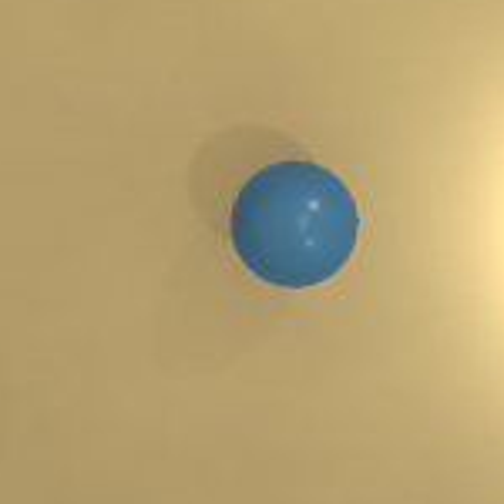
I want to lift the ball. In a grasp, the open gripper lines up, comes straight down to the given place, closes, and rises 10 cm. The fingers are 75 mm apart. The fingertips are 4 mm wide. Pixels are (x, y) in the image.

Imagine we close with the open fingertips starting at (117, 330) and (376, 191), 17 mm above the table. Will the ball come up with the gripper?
Yes.
